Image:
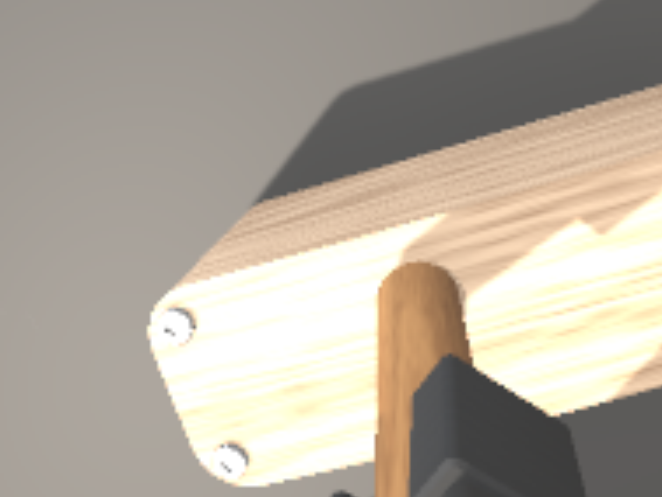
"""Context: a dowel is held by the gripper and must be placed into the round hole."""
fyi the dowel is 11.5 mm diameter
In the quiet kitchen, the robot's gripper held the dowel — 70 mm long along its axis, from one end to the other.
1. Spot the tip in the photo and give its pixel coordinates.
[418, 300]
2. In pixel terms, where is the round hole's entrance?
[425, 302]
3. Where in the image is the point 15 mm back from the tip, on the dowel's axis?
[422, 343]
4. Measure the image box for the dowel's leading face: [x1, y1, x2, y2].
[376, 261, 459, 338]
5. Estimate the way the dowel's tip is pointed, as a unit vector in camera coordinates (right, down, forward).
[-0.04, -0.24, 0.97]
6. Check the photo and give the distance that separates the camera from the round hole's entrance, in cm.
15.2 cm
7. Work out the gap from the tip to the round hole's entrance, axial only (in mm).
5.5
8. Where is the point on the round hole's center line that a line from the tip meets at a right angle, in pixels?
[421, 315]
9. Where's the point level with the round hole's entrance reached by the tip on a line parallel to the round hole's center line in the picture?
[421, 288]
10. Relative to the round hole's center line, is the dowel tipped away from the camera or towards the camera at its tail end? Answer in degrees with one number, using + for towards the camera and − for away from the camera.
-1
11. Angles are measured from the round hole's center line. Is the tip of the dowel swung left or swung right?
It's swung left.
